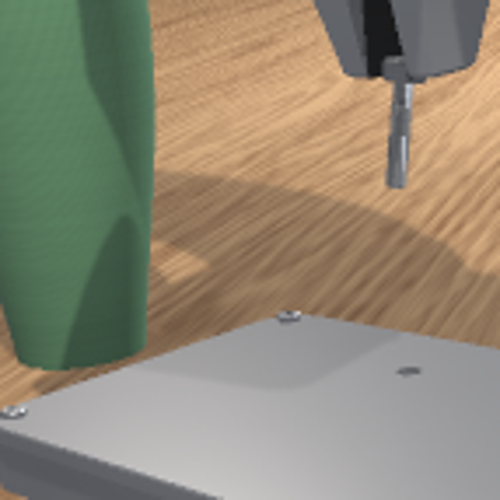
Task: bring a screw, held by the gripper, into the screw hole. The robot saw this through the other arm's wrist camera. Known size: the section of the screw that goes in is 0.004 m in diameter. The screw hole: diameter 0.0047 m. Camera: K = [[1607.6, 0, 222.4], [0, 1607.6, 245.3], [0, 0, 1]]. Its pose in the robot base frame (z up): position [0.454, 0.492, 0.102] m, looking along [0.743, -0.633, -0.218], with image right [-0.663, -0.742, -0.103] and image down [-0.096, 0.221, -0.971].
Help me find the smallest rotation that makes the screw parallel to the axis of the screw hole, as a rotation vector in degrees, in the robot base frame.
[-4, 8, 0]
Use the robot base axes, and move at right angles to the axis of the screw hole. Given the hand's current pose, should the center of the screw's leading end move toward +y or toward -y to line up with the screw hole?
+y
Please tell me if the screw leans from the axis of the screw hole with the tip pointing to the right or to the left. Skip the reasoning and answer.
Left
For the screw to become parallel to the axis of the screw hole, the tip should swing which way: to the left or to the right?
Right
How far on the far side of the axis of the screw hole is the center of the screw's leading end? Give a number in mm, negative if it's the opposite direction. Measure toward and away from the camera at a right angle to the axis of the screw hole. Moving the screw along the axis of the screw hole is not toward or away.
2
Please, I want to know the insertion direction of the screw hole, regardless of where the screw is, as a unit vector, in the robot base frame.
[0.00, 0.00, -1.00]
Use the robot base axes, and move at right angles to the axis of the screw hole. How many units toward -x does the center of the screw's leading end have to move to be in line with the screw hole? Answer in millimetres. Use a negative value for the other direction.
1
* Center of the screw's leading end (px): [395, 186]
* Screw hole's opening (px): [409, 371]
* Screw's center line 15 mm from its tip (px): [402, 103]
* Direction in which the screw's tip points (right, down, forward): [-0.05, 0.96, 0.28]
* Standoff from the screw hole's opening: 34 mm
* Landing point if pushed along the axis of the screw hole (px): [410, 368]
